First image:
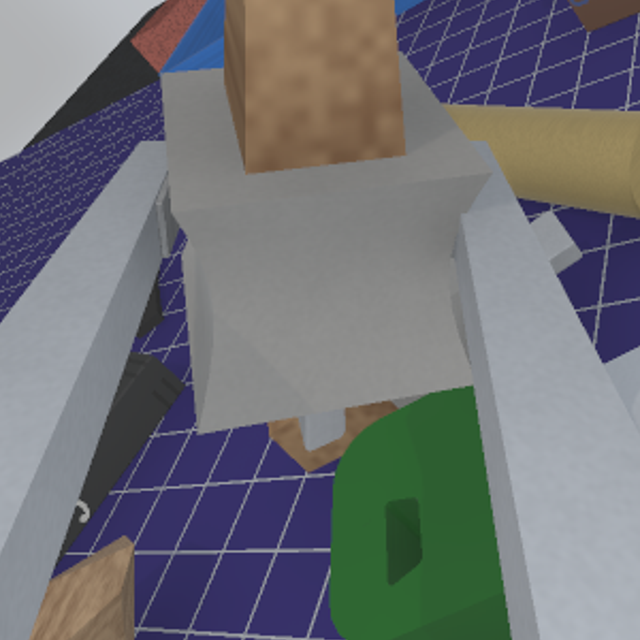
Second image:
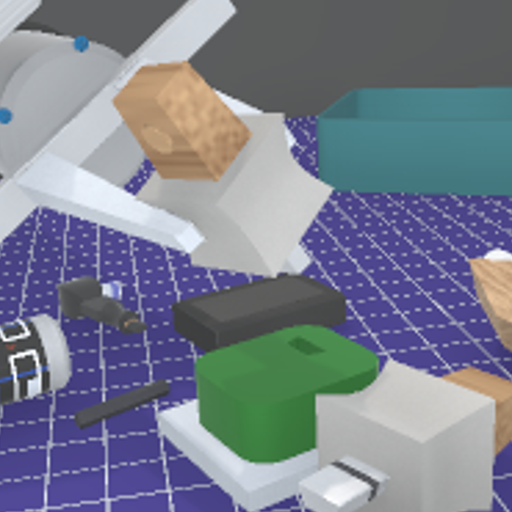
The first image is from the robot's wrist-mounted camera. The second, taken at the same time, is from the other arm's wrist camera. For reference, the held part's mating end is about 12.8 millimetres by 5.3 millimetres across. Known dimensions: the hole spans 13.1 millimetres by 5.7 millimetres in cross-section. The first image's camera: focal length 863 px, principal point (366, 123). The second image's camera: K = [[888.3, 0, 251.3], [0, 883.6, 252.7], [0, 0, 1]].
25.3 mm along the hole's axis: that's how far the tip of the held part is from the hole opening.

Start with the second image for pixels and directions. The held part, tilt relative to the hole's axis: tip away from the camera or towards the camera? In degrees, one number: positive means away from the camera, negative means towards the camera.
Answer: 23
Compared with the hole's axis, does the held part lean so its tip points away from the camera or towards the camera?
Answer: Away
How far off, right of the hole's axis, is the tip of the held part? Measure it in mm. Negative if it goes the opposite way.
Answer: -2.7
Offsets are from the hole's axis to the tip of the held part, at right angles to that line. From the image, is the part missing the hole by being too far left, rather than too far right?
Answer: Yes
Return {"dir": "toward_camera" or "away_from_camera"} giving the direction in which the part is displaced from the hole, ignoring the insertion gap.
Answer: {"dir": "toward_camera"}
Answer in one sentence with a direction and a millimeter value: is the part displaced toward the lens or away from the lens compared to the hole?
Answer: It is displaced 2.8 mm toward the lens.
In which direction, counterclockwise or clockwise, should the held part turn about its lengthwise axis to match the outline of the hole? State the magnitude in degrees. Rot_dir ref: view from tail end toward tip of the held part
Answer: 14 deg clockwise
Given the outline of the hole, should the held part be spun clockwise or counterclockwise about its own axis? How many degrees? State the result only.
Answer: 14 deg clockwise
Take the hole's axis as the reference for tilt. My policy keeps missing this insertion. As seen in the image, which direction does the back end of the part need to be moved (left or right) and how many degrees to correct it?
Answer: Right, 27 degrees
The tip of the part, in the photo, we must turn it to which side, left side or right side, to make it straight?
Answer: left
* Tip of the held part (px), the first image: (317, 411)
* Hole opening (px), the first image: (403, 535)
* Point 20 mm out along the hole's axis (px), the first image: (317, 453)
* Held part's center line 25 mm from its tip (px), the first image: (312, 248)
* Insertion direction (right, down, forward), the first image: [0.57, 0.72, 0.39]
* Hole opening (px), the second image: (304, 346)
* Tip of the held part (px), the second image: (291, 265)
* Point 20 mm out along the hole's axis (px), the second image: (301, 280)
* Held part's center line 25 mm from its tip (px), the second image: (242, 203)
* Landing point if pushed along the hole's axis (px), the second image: (294, 350)
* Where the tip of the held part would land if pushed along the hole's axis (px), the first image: (425, 519)
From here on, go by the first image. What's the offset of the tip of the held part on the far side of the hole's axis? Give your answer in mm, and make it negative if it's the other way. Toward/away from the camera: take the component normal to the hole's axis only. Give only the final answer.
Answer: -1.5
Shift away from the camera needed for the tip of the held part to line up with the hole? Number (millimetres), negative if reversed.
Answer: 1.5
